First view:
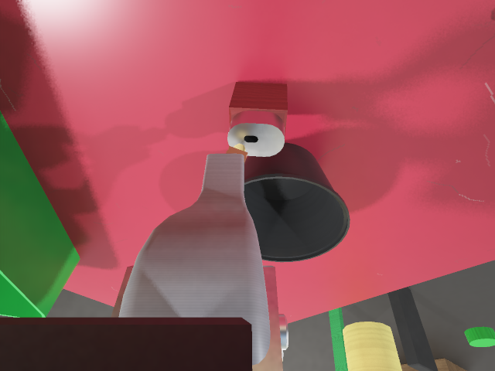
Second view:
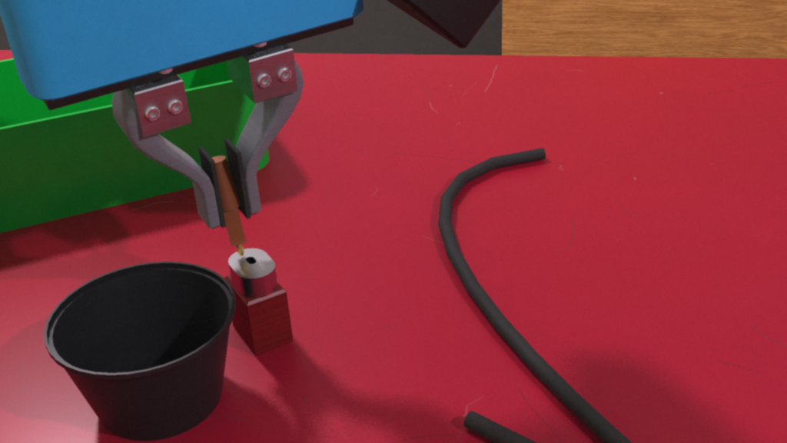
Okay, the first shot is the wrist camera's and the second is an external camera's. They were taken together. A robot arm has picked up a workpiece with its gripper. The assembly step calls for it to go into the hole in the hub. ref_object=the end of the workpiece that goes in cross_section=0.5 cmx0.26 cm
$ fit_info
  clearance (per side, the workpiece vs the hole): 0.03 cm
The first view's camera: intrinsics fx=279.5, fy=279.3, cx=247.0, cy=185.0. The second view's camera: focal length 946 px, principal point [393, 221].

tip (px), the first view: [241, 145]
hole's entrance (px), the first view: [250, 139]
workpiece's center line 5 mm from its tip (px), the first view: [237, 153]
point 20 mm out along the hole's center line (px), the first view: [246, 172]
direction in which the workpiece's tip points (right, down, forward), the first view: [0.25, -0.70, 0.67]
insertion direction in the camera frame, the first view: [0.09, -0.69, 0.72]
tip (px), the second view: [241, 254]
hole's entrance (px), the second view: [251, 260]
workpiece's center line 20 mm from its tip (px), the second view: [229, 208]
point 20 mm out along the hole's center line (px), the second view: [244, 216]
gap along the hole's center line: 1.6 mm
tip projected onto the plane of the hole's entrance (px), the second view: [242, 257]
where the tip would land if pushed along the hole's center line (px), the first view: [241, 143]
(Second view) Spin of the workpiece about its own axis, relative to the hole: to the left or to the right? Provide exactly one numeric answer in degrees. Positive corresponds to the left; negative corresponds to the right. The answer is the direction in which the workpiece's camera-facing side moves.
14
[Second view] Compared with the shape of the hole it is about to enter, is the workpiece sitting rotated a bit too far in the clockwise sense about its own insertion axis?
Yes
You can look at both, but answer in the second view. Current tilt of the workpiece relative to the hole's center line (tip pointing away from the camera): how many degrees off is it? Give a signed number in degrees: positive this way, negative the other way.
-8
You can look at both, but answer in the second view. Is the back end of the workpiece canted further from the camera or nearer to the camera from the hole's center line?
further
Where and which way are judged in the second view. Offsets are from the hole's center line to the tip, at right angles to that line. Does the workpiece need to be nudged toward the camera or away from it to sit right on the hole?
Toward it
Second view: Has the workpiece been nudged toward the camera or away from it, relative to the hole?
Away from it
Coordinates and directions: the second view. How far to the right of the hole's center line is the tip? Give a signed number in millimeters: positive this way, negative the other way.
-3.3
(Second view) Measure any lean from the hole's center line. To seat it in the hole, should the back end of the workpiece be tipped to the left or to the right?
right
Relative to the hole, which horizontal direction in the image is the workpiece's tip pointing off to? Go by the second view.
Right
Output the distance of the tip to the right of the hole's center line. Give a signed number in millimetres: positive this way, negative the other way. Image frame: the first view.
-3.4
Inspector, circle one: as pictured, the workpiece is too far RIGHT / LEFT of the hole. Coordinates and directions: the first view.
Left
